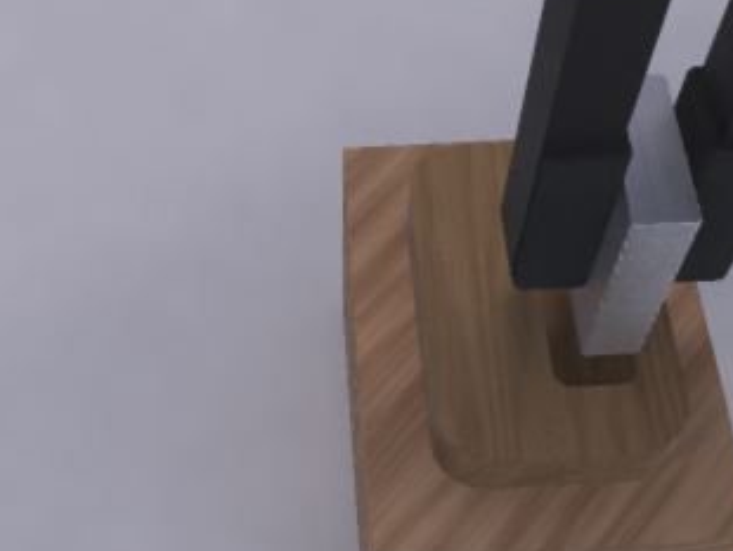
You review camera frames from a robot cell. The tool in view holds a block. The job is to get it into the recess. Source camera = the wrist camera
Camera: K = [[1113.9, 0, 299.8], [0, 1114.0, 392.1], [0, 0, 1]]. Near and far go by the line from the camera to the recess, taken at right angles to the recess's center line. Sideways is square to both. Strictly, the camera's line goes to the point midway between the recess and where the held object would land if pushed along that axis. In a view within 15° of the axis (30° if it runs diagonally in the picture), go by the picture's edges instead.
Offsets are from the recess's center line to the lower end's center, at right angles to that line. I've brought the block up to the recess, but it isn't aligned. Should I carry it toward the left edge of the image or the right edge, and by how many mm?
The left edge, 1 mm
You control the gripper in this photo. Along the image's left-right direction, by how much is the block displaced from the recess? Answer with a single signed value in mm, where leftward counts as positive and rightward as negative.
-1 mm
